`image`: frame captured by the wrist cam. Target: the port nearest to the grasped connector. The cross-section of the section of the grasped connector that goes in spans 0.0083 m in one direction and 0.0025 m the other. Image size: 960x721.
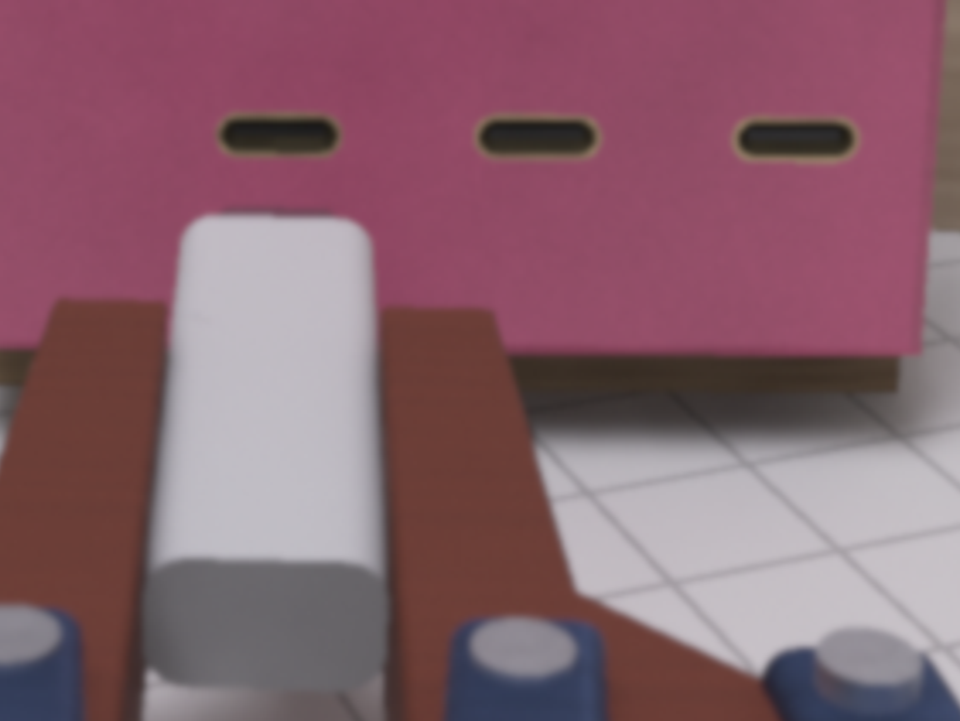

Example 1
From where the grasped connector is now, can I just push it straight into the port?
Yes. It's lined up and straight, so slide it straight in.
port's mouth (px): (279, 135)
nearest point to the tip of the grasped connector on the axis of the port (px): (277, 222)
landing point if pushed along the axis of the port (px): (279, 135)
